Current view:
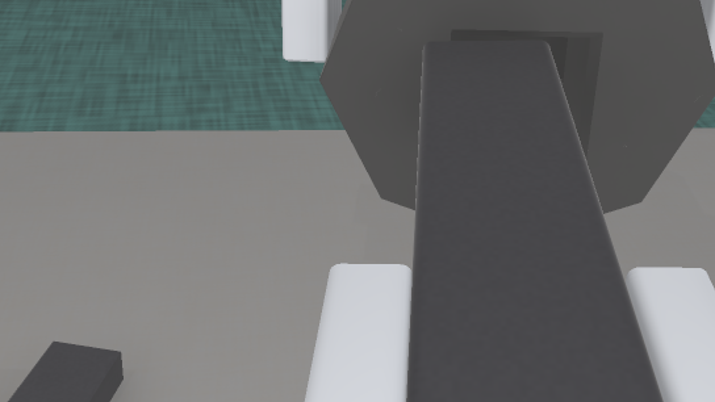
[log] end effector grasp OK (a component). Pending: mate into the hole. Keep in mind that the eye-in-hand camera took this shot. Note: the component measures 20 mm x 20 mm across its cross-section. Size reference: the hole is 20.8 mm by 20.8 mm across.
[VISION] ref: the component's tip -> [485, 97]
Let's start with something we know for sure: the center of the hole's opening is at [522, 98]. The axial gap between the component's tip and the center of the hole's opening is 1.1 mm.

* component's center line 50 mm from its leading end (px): [511, 322]
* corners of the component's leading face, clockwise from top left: [422, 41], [550, 40], [543, 148], [425, 150]
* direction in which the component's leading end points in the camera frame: [-0.02, -0.47, 0.88]
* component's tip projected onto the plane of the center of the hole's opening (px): [485, 94]
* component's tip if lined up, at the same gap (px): [522, 101]

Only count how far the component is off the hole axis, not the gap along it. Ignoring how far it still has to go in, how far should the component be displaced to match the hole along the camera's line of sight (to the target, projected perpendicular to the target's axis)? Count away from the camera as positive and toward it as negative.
+1.9 mm

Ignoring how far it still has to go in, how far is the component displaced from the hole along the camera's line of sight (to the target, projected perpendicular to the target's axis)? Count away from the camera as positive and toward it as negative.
-1.9 mm

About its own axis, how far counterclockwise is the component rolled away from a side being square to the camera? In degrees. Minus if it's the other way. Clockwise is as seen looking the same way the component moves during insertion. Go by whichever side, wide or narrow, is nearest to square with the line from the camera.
-7

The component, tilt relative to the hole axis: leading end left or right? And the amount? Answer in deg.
0°

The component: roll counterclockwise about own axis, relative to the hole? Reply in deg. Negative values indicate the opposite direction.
2
